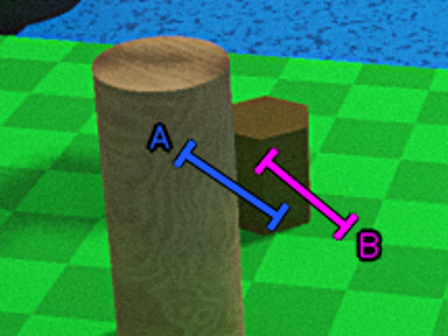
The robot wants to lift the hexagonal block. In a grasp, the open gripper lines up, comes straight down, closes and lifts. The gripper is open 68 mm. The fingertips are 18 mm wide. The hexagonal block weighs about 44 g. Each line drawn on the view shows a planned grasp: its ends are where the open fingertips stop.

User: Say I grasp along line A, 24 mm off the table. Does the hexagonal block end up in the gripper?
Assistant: No
